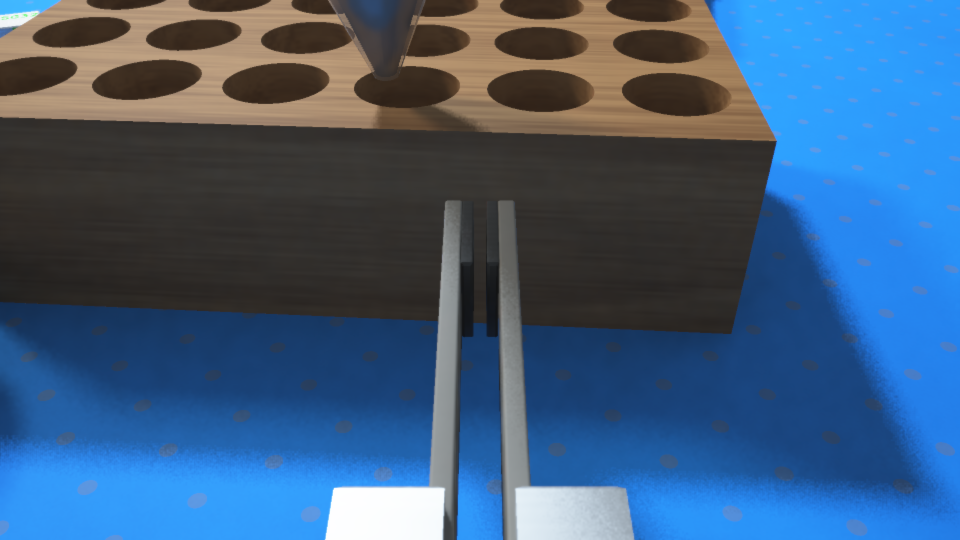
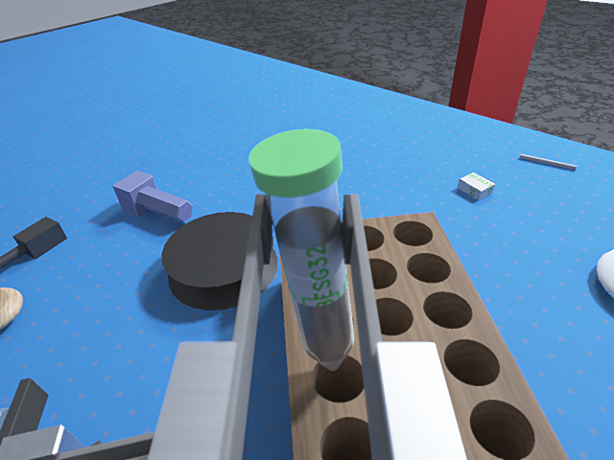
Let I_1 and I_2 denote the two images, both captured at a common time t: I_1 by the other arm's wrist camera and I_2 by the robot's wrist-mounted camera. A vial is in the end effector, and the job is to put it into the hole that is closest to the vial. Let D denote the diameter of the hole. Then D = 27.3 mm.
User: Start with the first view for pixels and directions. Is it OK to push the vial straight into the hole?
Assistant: Not yet. Tilt the vial's tail end 5° further from the camera, pivoting on its tip. Move the vial 5.1 mm to the right and 1.4 mm further from the camera. Then slide it straight in.
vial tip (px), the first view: (386, 75)
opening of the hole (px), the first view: (407, 85)
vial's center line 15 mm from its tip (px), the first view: (380, 17)
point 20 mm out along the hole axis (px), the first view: (403, 7)
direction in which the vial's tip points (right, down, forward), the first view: [0.02, 0.76, 0.65]
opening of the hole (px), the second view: (338, 377)
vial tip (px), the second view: (332, 365)
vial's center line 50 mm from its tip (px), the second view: (321, 300)
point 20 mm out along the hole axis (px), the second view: (338, 354)
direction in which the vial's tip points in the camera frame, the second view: [0.14, 0.76, 0.63]
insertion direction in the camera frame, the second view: [0.05, 0.77, 0.64]
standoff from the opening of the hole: 3.7 mm
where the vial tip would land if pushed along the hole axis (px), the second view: (332, 369)
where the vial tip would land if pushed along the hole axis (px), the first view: (387, 89)
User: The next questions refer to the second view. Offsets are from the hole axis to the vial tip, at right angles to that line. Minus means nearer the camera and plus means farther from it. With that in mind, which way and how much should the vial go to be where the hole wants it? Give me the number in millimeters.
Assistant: -4.4 mm
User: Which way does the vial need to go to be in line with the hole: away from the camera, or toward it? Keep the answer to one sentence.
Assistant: It needs to go toward the camera.
